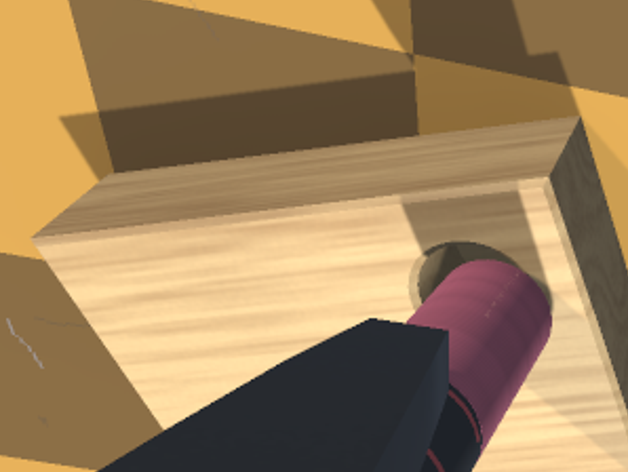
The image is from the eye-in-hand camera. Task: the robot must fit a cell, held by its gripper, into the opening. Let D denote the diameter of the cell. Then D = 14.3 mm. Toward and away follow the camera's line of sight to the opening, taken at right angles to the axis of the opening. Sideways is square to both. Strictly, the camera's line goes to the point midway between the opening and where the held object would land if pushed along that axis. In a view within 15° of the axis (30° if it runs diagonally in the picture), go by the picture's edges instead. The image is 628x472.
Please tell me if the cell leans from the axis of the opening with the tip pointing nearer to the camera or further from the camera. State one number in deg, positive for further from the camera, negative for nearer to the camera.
9.5

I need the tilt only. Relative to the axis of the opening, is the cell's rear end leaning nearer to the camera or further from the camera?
nearer

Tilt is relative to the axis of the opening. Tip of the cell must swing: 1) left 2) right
1
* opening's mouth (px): (476, 301)
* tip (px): (495, 313)
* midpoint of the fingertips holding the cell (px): (418, 441)
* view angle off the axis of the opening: 36.5°
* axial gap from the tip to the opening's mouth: 2.0 mm
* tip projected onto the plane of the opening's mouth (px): (500, 304)
